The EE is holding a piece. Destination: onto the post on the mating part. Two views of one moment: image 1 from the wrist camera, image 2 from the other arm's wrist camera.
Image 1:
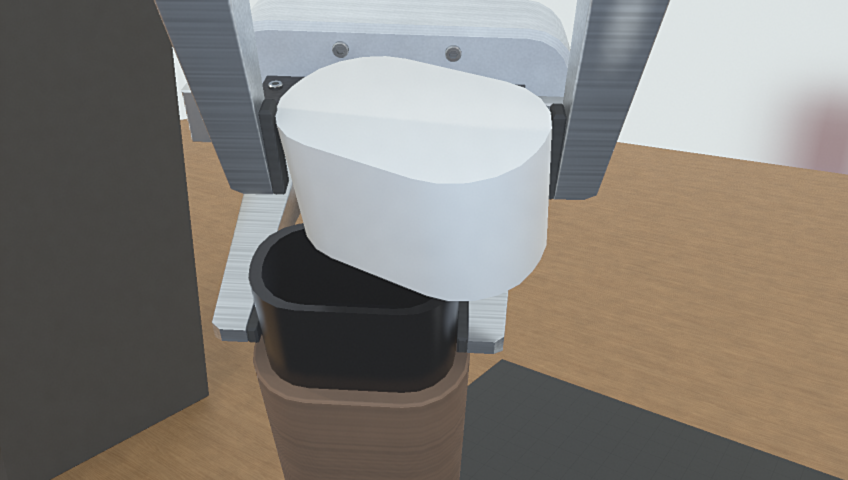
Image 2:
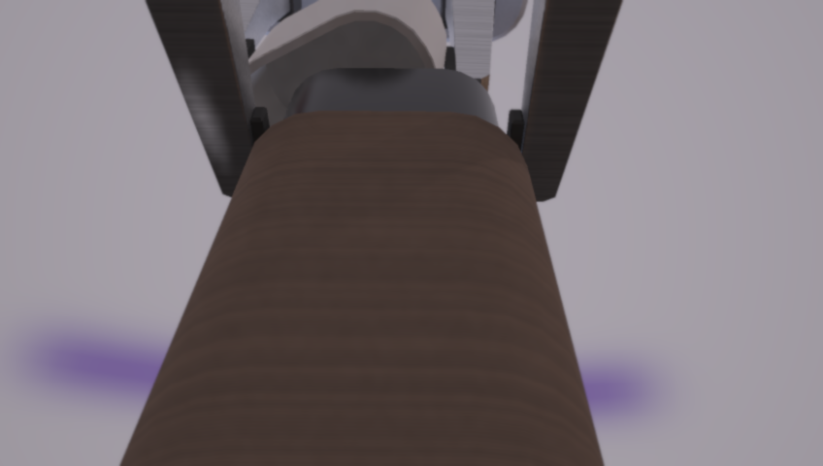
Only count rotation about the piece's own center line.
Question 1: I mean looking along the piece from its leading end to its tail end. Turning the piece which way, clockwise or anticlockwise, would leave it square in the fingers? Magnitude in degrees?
Clockwise, 30.1°

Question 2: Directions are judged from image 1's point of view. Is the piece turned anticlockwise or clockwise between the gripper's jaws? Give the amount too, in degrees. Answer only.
Clockwise, 30.1°

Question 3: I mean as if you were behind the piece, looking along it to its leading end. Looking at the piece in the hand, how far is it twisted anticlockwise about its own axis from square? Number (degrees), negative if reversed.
-30.1

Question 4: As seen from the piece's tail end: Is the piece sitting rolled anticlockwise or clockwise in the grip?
Clockwise
